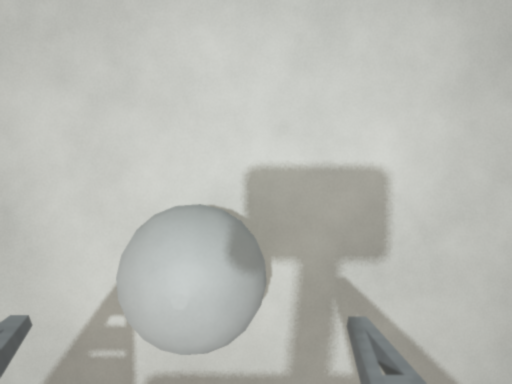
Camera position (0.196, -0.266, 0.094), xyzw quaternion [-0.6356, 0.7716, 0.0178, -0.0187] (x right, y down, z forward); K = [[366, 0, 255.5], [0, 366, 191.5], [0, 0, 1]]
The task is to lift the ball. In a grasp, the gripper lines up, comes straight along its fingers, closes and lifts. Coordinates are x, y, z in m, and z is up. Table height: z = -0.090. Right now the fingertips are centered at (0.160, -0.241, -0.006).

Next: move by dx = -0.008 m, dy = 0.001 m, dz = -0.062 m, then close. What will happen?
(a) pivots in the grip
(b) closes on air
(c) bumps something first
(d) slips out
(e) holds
e

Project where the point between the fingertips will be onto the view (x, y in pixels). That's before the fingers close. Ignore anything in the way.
(216, 283)

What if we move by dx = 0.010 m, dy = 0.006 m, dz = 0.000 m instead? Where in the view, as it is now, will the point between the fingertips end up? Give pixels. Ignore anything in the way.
(162, 290)

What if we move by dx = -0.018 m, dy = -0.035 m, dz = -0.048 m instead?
(301, 299)
